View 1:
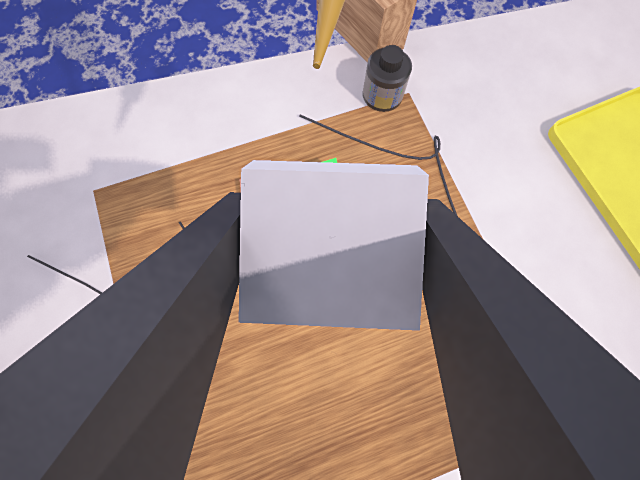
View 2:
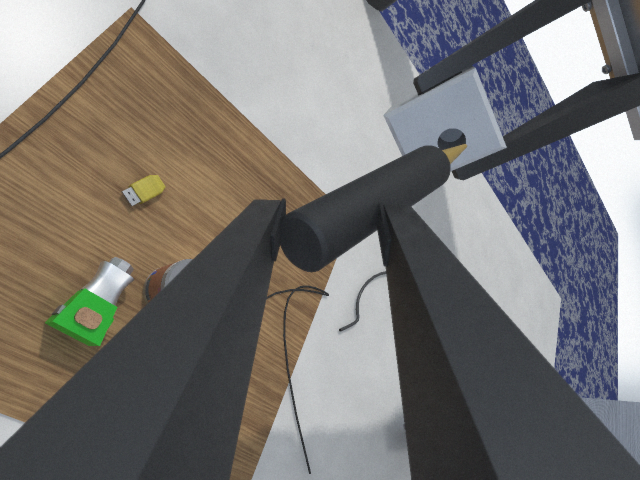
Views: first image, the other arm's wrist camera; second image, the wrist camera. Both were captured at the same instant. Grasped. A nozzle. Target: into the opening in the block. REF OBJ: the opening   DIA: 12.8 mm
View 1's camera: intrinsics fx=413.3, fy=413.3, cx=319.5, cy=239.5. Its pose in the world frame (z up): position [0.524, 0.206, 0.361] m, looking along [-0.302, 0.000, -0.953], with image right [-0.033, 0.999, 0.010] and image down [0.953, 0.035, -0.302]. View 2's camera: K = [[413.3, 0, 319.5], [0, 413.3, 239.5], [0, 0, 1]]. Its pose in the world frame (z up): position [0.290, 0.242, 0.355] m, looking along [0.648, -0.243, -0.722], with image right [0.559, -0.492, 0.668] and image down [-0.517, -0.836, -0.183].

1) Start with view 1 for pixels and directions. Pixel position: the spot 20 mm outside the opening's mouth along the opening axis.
[313, 89]

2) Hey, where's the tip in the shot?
[316, 66]

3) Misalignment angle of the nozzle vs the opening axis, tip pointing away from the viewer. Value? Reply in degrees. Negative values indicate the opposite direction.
-22

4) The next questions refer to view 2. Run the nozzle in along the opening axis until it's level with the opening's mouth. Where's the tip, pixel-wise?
[462, 135]

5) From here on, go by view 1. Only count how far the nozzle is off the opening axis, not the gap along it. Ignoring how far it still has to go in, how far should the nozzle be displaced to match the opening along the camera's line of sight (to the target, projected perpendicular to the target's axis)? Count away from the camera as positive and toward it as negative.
+6 mm

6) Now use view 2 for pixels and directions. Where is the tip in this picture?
[465, 146]

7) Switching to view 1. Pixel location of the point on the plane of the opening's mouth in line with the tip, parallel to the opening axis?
[313, 167]

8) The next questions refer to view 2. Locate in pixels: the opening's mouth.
[451, 142]

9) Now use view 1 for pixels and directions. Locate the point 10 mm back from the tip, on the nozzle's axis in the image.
[324, 32]

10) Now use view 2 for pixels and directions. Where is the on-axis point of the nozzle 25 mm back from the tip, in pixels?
[439, 161]

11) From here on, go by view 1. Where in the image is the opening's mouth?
[311, 169]

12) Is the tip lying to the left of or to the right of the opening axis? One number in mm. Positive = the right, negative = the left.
0

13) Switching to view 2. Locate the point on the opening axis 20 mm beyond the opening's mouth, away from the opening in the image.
[452, 151]

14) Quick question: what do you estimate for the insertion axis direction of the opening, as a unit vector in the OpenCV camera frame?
[0.26, -0.41, 0.88]

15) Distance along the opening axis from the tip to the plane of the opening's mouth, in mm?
24 mm

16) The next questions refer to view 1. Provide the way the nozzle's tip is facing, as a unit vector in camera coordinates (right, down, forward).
[-0.19, 0.94, -0.29]

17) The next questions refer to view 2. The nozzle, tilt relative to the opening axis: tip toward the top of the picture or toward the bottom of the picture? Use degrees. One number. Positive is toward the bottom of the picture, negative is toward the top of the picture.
-3

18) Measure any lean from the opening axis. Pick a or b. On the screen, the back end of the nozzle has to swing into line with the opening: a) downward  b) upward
b
